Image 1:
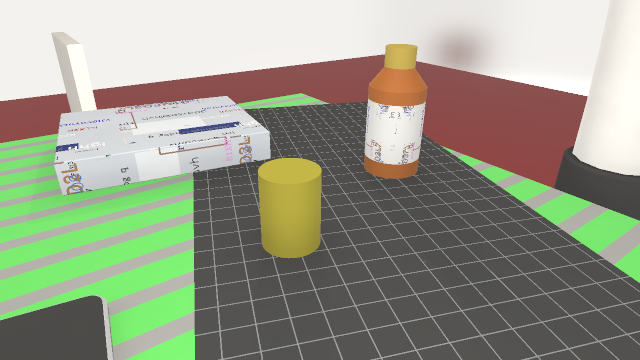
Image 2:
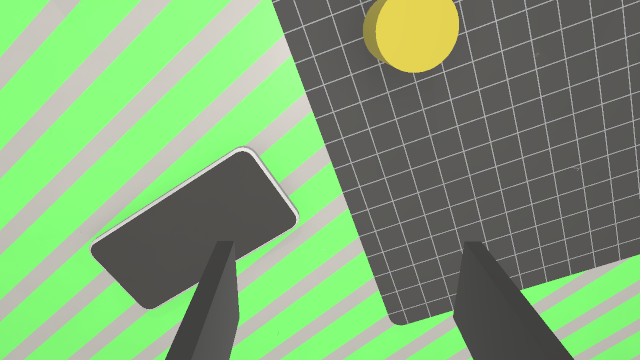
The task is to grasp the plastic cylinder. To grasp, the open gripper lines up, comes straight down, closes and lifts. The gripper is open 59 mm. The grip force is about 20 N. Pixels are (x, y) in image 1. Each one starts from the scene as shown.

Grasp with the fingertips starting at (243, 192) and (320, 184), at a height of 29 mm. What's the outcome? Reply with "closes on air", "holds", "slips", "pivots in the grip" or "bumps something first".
slips

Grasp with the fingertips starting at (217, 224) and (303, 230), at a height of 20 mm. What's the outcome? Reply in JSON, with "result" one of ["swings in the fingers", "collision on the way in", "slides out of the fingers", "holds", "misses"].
{"result": "collision on the way in"}

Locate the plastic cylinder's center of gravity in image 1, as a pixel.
(290, 206)

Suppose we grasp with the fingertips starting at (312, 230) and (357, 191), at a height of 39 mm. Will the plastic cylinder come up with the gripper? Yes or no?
No

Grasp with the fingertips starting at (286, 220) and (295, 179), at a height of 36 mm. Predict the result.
It's held firmly, and lifts cleanly.

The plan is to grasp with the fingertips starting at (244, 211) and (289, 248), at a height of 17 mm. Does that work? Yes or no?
Yes

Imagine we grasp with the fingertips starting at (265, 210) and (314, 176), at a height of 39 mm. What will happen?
It's held firmly, and lifts cleanly.

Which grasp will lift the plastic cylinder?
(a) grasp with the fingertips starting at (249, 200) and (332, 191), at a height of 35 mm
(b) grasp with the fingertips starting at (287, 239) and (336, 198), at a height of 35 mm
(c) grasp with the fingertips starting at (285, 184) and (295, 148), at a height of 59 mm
(a)
